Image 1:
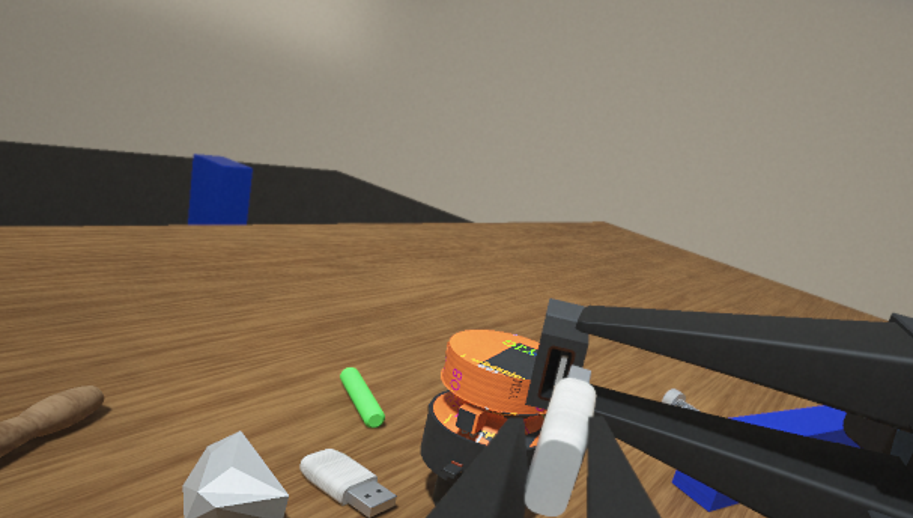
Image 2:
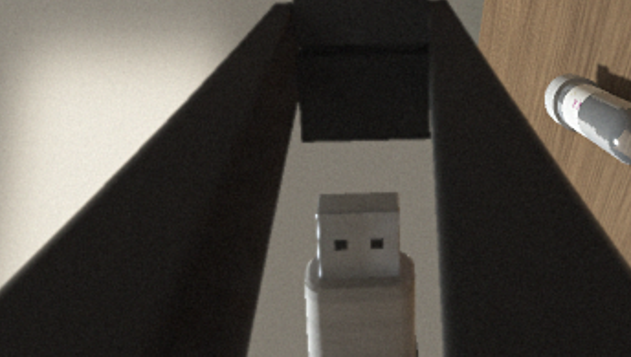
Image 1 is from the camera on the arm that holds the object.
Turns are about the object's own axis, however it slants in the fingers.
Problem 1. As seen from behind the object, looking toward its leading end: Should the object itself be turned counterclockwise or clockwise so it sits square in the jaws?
Counterclockwise
